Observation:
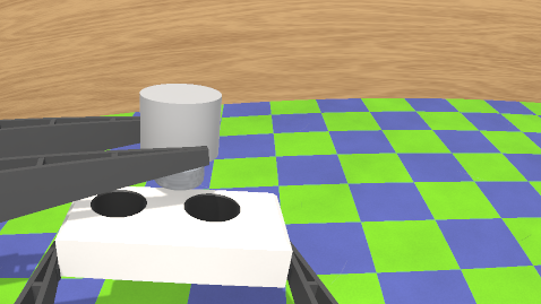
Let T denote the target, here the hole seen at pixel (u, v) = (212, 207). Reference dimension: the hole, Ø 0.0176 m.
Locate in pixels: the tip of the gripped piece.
(178, 179)

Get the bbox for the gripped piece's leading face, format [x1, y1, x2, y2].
[154, 169, 202, 190]

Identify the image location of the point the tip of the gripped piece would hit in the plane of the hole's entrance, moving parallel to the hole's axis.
(178, 186)

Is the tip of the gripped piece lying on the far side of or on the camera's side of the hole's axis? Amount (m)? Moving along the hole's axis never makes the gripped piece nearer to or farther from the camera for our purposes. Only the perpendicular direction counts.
far side, 0.0131 m

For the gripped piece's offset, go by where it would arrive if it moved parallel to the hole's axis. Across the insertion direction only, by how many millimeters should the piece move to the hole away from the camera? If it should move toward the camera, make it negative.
-13.1 mm
